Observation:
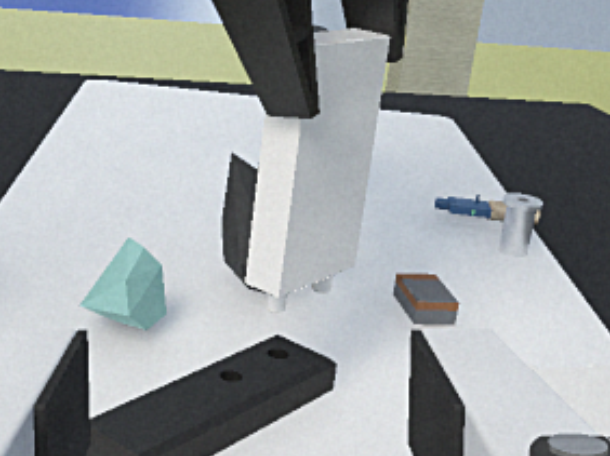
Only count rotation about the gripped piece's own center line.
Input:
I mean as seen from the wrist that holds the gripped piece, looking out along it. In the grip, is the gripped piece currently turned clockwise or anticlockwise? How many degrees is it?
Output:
clockwise, 5°
